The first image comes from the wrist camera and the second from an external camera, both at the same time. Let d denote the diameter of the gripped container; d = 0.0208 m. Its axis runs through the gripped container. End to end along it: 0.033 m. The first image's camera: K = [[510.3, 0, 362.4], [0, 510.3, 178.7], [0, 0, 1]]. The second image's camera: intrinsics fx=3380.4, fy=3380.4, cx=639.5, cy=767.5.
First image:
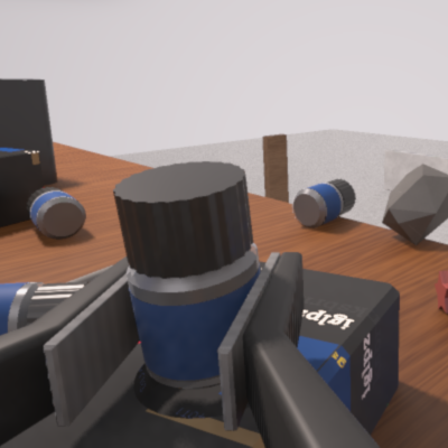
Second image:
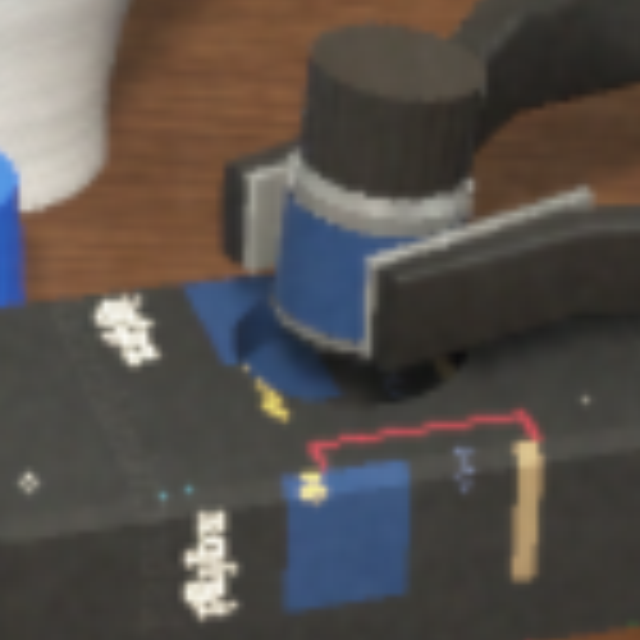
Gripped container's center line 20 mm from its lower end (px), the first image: (193, 255)
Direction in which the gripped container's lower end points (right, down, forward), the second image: [-0.18, 0.80, 0.57]
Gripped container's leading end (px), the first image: (209, 355)
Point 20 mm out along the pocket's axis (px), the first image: (209, 262)
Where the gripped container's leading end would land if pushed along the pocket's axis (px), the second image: (358, 344)
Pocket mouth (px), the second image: (350, 341)
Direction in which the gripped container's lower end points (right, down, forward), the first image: [0.04, 0.95, 0.32]
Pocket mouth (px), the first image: (216, 367)
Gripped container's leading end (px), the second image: (359, 325)
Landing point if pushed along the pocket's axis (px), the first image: (210, 368)
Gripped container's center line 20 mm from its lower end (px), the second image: (382, 170)
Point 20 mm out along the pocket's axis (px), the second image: (354, 190)

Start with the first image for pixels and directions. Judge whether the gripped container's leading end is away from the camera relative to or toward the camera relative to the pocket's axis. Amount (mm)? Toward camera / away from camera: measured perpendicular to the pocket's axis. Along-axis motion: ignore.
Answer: 0.0 mm

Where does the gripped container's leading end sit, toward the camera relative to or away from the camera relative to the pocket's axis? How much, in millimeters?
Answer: 0.0 mm
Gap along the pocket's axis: 2.6 mm

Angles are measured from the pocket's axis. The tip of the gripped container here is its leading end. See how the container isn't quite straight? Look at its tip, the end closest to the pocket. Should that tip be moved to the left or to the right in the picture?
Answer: Left

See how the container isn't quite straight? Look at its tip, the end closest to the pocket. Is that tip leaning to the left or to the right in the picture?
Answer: Right

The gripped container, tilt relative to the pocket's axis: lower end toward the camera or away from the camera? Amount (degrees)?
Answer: Away, 6 degrees

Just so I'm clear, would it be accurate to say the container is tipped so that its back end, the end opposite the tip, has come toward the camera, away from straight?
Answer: Yes
